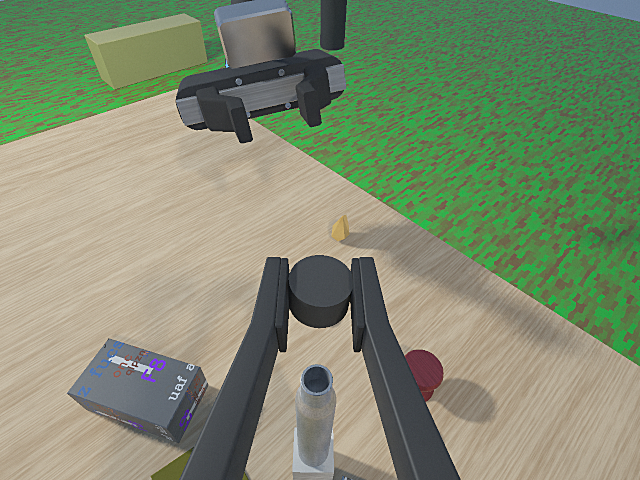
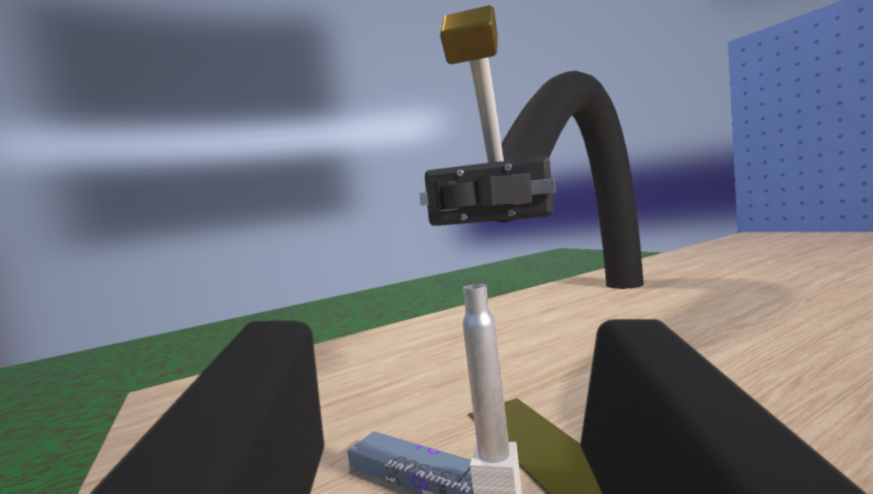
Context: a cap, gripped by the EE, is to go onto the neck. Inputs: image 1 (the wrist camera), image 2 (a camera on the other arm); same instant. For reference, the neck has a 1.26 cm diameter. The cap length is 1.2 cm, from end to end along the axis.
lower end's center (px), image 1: (318, 302)
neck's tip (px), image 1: (316, 379)
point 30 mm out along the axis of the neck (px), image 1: (318, 341)
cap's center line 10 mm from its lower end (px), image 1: (320, 282)
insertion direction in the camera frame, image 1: [-0.03, 0.69, 0.73]
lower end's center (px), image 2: (463, 206)
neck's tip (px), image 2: (474, 286)
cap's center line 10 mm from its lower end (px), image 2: (460, 187)
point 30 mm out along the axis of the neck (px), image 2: (468, 230)
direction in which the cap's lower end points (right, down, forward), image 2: [0.16, 0.98, 0.09]
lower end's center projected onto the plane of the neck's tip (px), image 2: (473, 289)
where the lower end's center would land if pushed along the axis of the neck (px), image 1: (316, 363)

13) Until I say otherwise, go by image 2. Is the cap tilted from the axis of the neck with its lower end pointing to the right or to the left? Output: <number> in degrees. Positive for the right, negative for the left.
2.3

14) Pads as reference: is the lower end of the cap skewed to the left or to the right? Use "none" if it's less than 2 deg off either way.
right

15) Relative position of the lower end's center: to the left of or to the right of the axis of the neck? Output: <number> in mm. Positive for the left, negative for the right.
0.9

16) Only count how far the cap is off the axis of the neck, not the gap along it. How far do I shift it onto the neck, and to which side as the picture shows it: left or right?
0.9 mm to the right

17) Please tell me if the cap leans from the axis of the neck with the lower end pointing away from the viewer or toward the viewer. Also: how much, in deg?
0.4 deg toward

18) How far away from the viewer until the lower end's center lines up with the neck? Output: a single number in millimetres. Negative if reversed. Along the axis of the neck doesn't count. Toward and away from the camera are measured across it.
6.5

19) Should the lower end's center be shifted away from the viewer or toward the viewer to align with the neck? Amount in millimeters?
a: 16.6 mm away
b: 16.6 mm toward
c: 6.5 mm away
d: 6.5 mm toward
c
